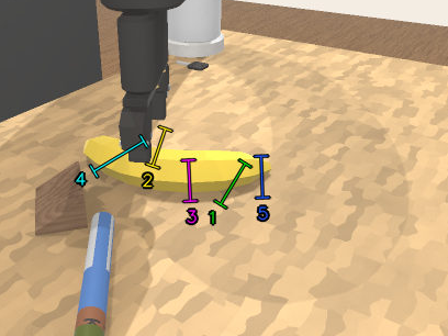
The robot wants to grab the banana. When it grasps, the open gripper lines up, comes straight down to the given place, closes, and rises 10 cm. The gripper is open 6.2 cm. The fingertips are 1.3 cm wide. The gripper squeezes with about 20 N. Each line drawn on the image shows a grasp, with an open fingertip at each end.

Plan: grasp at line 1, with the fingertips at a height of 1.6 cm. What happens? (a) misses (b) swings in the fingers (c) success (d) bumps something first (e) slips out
d
